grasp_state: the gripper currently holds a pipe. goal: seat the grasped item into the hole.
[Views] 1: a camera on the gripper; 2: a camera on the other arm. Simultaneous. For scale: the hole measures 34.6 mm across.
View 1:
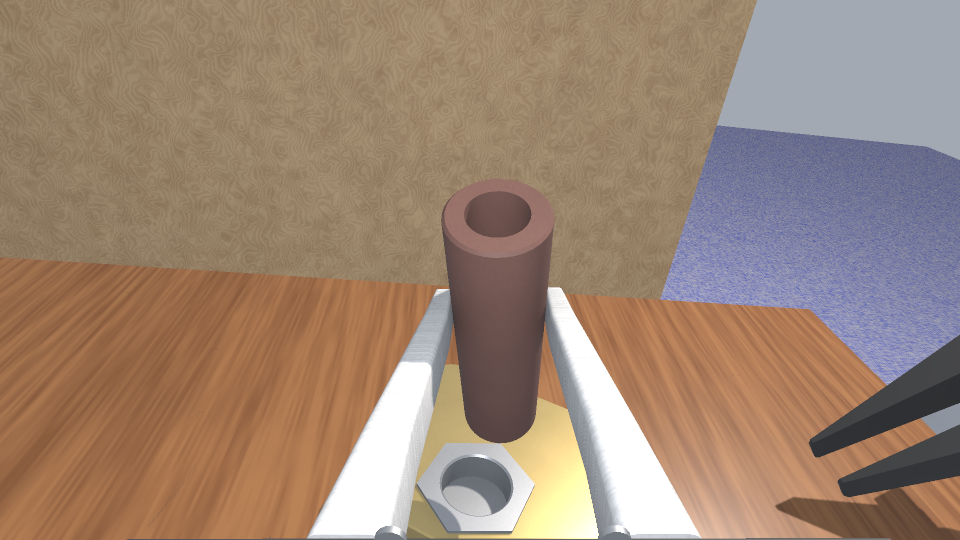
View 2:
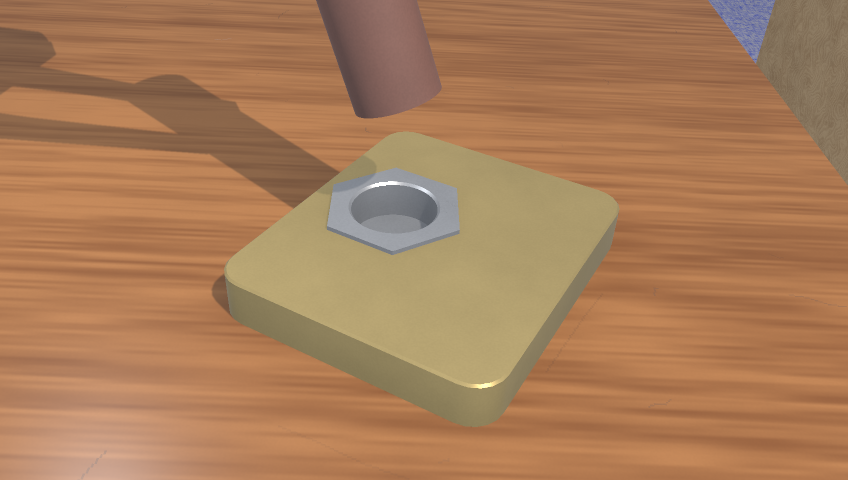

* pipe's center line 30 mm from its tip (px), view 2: (372,17)
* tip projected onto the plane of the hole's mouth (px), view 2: (395,214)
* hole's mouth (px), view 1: (476,483)
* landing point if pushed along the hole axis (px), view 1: (487,482)
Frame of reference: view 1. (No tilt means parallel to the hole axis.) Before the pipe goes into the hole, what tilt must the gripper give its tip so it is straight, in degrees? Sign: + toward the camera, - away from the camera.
+20°
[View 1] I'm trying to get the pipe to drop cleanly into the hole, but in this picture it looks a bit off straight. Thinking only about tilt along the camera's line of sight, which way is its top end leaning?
Toward the camera
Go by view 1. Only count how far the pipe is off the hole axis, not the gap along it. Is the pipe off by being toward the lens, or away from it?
Away from the lens, 1.7 mm.
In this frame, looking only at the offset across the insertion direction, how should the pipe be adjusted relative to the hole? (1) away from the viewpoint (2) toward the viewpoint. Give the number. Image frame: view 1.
2
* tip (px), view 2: (398,99)
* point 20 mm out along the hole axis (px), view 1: (481,455)
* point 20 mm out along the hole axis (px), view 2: (395,163)
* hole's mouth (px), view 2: (394,206)
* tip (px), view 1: (500,408)
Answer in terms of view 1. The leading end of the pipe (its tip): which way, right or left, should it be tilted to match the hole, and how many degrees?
Left, 5°
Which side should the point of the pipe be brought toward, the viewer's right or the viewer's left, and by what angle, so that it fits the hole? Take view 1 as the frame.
The viewer's left, 5°
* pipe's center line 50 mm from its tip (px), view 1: (499,348)
